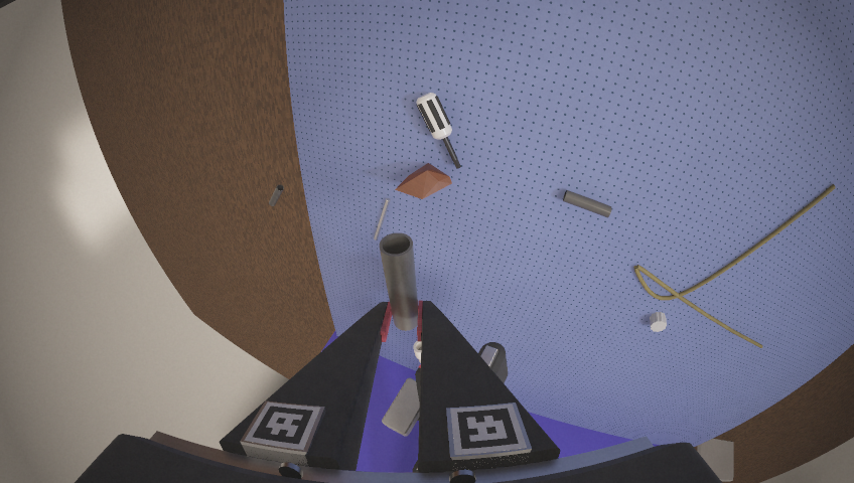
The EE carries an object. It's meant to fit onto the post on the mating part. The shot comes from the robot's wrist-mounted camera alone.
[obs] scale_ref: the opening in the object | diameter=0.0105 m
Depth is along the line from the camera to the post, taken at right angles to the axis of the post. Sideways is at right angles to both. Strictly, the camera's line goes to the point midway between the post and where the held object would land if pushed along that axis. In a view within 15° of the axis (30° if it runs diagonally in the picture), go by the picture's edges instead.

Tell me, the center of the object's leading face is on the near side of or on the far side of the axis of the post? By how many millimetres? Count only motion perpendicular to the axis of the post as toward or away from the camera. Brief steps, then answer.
Leading end at (406, 320), post at (420, 346)
Gap along the axis ≈ 20.4 mm
Pushed straight on, it lands at (417, 339)
Its miss has a component of 7.0 px to the far side
Scale that way ≈ 1.56 px/mm
Offset = 7.0 / 1.56 = 4.5 mm
So: Far side, 4.5 mm

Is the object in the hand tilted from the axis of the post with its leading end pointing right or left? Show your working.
Leading end at (406, 320)
50 mm back along its center line: (396, 247)
If it were straight, that would be at (368, 251)
The difference has a component of 26.4 px right
At about 2.62 px/mm, that's 26.4 / 2.62 = 10.1 mm
Its back end leans asin(10.1 / 50) = 12° that way, so its leading end points left
So: Left

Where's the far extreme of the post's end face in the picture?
(417, 340)

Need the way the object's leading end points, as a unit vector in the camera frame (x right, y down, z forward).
[0.03, 0.72, 0.70]

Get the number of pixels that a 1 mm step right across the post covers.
1.9

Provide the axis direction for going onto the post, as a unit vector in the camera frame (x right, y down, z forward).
[0.25, 0.69, 0.68]
